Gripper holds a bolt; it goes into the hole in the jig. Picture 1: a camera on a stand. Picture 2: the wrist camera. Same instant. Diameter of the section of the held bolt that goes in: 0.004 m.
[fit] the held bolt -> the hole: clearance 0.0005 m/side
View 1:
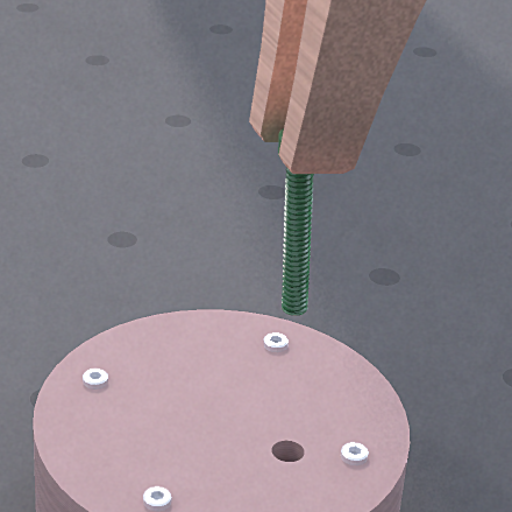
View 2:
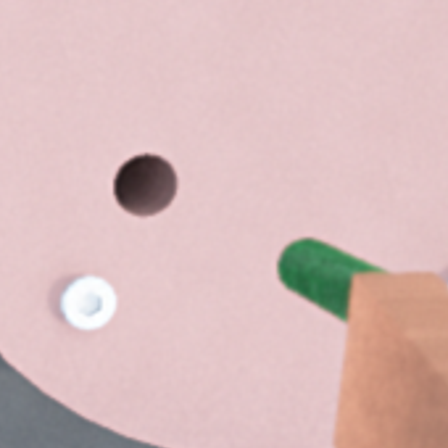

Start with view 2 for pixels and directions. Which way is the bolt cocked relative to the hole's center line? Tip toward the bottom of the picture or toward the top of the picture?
Down
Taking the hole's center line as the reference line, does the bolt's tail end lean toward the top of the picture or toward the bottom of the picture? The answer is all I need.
Up
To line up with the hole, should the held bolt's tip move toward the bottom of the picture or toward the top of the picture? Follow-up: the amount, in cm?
Up, 0.1 cm
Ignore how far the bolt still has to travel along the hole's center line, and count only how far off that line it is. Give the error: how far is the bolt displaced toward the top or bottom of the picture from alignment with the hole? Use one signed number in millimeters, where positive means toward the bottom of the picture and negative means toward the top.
+1 mm
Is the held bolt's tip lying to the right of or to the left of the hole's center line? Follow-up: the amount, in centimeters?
Right, 0.4 cm
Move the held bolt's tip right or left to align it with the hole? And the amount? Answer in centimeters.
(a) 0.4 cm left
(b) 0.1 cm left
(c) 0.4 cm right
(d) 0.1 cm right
a
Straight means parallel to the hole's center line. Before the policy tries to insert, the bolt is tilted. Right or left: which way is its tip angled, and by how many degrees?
Right, 2 degrees
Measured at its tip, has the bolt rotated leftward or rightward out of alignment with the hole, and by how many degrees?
Rightward, 2°
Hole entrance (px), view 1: (288, 451)
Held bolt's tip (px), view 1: (294, 308)
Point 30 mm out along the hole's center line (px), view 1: (302, 291)
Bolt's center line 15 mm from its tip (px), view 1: (297, 225)
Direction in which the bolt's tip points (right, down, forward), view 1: [0.03, 0.81, 0.59]
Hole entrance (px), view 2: (145, 185)
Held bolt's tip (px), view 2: (305, 265)
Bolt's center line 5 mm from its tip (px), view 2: (330, 278)
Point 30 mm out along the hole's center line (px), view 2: (270, 270)
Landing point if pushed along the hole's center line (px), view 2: (200, 198)
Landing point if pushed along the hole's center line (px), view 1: (283, 432)
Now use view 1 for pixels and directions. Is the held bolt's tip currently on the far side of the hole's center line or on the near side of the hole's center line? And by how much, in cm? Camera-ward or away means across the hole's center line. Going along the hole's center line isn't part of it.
Far side, 0.4 cm
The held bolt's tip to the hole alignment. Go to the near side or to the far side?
Near side
